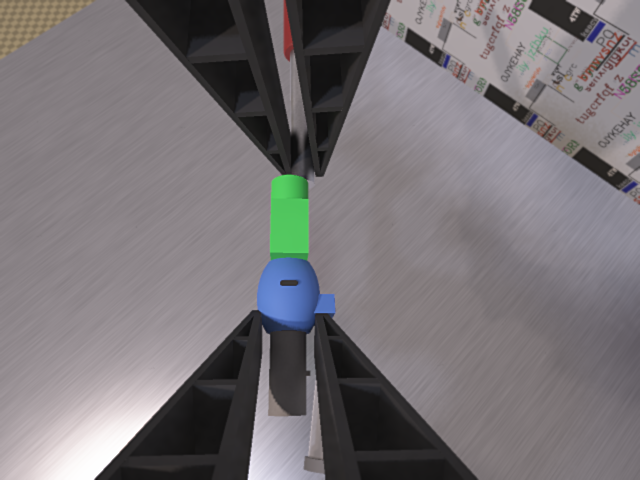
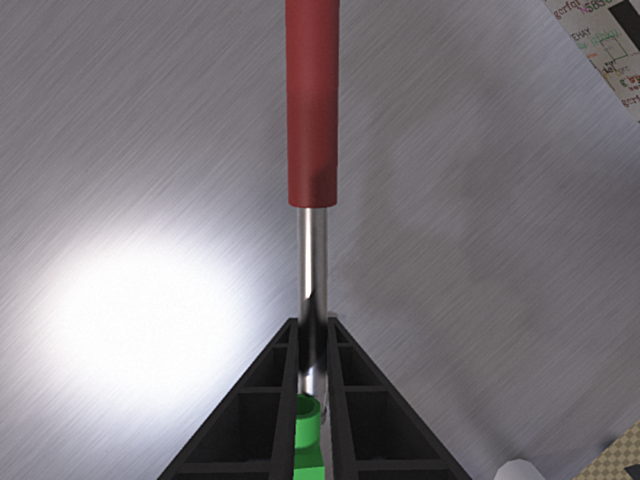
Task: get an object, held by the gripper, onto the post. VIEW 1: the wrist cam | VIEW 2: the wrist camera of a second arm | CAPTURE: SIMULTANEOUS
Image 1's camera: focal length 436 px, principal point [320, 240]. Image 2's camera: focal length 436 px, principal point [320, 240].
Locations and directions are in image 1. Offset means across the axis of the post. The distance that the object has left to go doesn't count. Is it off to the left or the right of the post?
left
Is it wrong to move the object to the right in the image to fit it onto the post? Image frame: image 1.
No
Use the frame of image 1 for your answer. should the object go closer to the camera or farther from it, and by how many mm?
farther from the camera, 6.2 mm
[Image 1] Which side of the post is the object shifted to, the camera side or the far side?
The camera side, 6.2 mm.
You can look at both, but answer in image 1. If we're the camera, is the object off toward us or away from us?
toward us
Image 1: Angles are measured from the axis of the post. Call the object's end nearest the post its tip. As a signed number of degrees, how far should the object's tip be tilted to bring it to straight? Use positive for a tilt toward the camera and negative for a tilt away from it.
+2°
